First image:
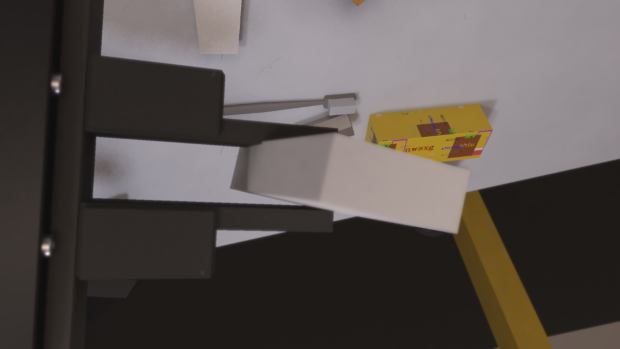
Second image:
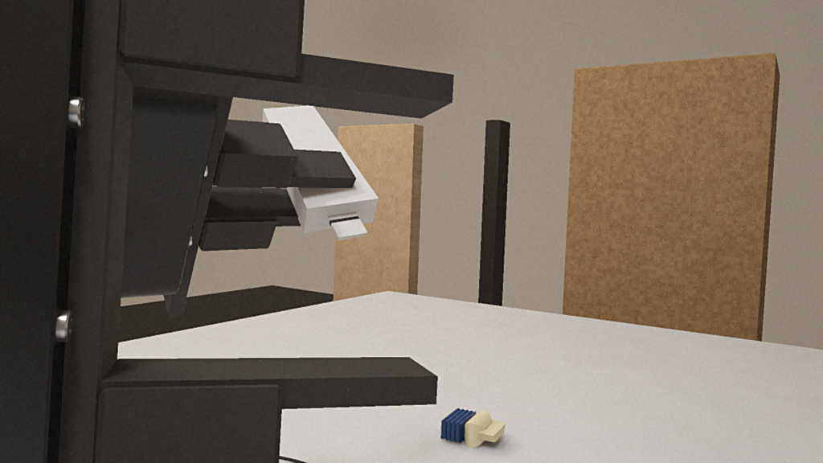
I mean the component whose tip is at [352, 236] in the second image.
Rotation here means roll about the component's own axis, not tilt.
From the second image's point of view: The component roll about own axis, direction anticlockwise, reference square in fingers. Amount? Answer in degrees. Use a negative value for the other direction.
10
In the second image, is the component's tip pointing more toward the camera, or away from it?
toward
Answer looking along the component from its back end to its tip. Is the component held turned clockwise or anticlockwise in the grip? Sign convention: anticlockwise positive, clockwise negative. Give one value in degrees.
-10
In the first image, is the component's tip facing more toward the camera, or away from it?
away
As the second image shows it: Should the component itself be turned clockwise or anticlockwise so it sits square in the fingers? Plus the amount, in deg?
clockwise, 10°
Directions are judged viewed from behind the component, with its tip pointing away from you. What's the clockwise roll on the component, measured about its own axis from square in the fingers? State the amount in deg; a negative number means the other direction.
10
